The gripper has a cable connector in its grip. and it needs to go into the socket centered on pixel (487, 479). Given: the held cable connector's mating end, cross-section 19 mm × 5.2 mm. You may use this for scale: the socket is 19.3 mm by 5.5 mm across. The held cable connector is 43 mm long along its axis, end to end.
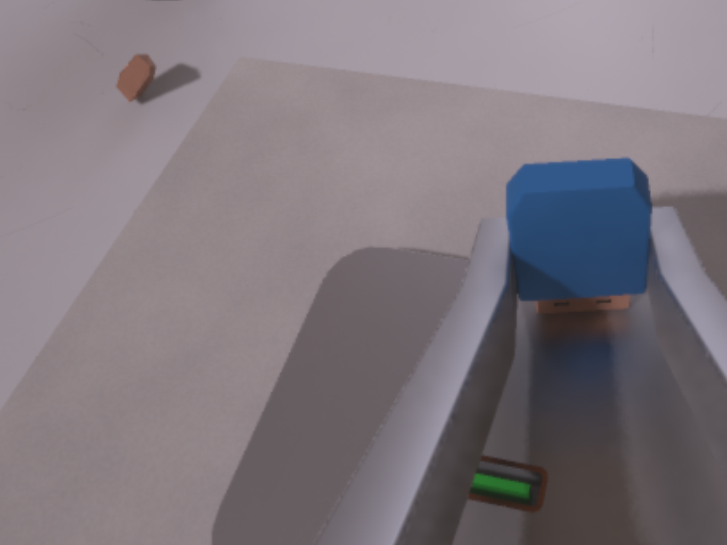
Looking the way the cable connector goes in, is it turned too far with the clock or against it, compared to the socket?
Against it
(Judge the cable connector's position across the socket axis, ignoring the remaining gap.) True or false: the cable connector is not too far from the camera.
False
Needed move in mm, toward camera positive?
30 mm
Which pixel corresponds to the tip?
(582, 299)
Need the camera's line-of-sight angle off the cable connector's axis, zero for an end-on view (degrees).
27.8
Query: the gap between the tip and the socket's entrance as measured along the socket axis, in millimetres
1
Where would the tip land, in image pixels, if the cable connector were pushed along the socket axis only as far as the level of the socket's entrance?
(582, 302)
